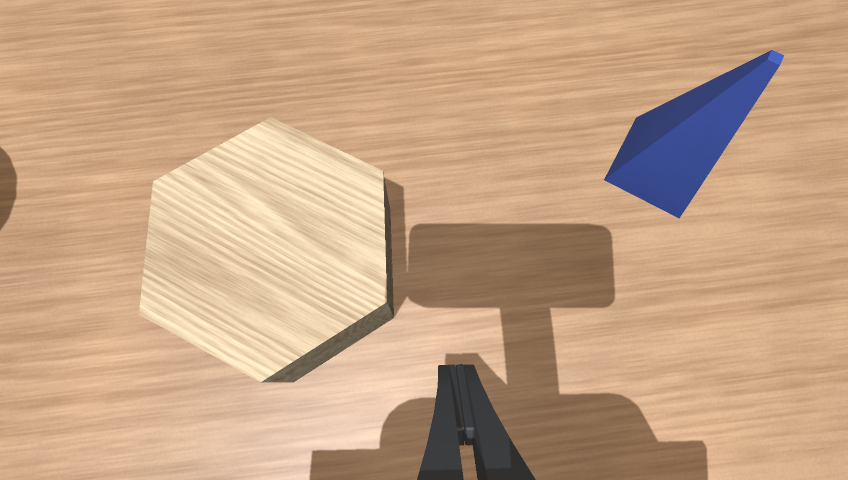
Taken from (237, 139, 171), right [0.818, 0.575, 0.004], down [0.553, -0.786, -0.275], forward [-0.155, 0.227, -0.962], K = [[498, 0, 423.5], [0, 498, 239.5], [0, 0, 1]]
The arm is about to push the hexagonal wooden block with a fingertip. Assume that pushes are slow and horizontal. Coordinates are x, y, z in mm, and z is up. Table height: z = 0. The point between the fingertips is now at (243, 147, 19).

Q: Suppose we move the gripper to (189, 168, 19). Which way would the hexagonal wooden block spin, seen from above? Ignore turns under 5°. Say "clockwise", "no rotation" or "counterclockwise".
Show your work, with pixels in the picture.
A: The push goes from (455, 371) to (351, 217).
In the picture, it goes mostly up.
The center of mass is at (282, 254).
The push's line passes right of the center of mass.
Pushing up, right of the center of mass, turns it counterclockwise.
Answer: counterclockwise

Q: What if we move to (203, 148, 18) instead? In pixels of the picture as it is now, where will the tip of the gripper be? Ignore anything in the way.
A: (351, 291)

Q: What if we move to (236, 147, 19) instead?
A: (436, 357)

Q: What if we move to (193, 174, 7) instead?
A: (378, 219)

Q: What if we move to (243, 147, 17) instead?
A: (455, 371)
